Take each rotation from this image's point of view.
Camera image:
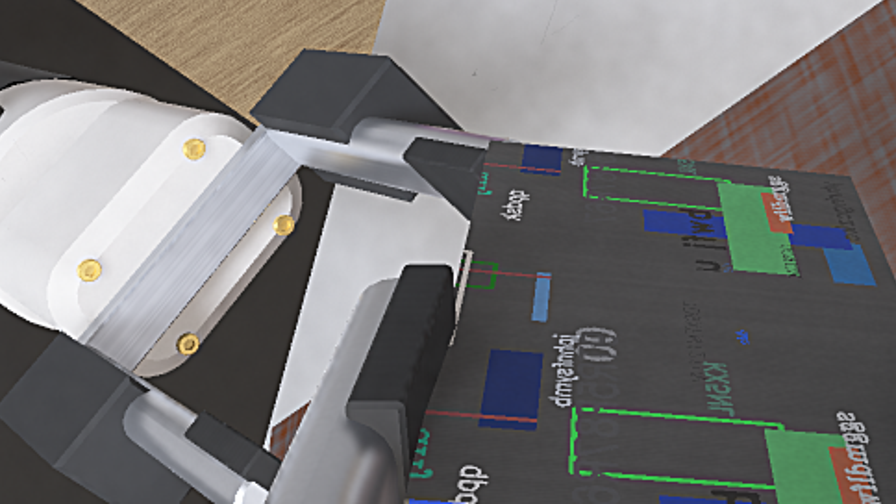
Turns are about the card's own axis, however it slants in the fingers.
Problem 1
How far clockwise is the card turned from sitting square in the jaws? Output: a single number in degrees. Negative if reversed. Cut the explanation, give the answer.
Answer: 7.6

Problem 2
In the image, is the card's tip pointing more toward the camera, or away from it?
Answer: Away
